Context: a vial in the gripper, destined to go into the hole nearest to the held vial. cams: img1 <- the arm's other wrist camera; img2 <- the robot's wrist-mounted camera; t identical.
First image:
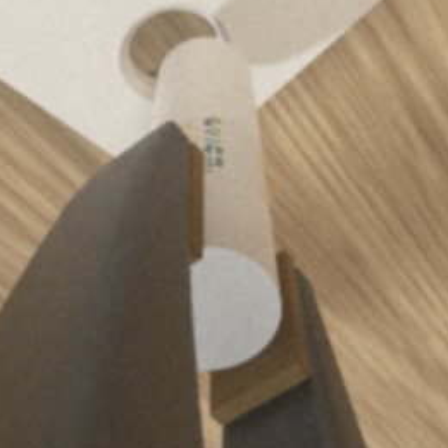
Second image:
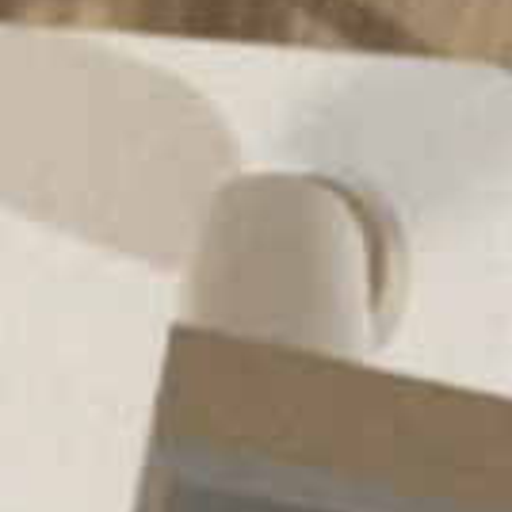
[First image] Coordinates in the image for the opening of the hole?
[175, 57]
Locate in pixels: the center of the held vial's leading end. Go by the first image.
[205, 81]
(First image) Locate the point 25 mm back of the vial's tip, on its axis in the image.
[205, 138]
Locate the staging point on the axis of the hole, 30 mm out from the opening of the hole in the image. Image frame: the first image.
[199, 148]
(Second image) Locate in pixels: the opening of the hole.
[302, 270]
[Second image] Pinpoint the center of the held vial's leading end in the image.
[274, 257]
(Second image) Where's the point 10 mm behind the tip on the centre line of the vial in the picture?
[272, 303]
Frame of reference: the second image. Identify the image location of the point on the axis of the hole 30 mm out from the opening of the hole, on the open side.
[314, 332]
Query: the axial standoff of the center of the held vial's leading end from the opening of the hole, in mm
10.2
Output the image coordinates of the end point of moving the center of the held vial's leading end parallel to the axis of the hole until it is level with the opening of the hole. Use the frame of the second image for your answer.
[272, 240]
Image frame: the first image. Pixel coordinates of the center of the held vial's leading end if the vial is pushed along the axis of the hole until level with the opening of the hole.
[197, 53]
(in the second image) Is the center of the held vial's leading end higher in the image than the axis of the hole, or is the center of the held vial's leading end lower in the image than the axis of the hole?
higher
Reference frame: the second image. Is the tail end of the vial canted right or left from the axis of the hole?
left
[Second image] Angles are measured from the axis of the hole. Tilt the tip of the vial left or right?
Left
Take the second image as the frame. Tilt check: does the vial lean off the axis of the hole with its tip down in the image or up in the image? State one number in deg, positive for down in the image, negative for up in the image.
-14
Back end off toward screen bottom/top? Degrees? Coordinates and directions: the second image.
Toward screen bottom, 14°
